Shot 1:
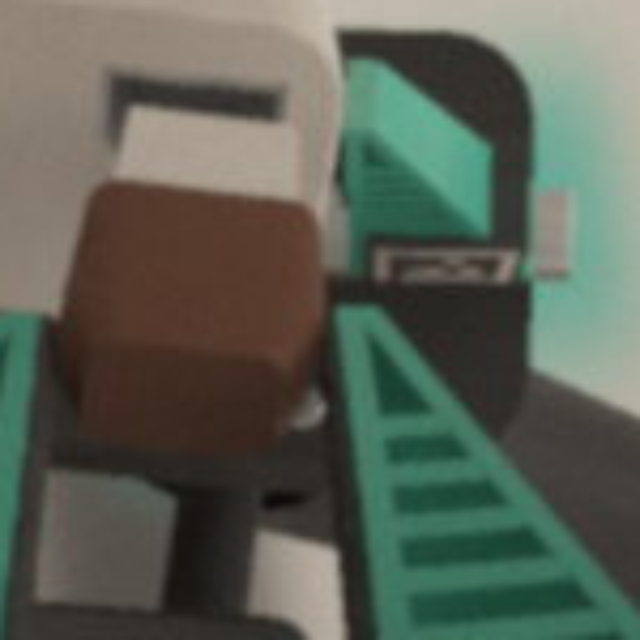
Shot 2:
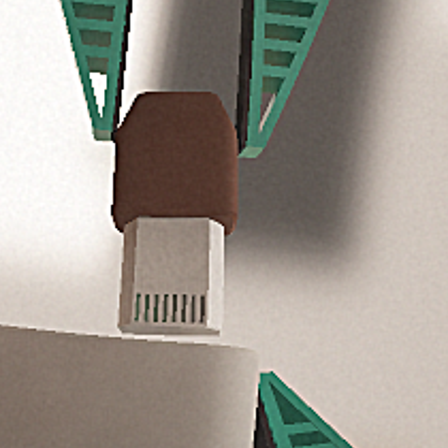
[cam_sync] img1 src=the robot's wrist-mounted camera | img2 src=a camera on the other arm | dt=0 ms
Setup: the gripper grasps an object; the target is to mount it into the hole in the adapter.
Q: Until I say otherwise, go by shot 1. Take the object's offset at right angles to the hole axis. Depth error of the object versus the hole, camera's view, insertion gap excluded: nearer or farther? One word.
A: farther
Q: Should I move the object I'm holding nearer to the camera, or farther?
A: I should move it nearer.
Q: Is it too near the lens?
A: No
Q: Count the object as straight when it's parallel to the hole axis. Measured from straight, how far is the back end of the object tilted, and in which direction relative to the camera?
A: 2°, toward the camera
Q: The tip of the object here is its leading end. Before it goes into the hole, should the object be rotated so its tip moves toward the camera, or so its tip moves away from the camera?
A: It should be rotated so its tip moves toward the camera.
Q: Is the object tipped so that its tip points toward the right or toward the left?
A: Its tip points toward the right.
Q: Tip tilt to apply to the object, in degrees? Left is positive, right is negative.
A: +2°
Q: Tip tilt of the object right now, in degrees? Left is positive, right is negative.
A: -2°
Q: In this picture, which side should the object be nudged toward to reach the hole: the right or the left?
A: It should be nudged toward the left.
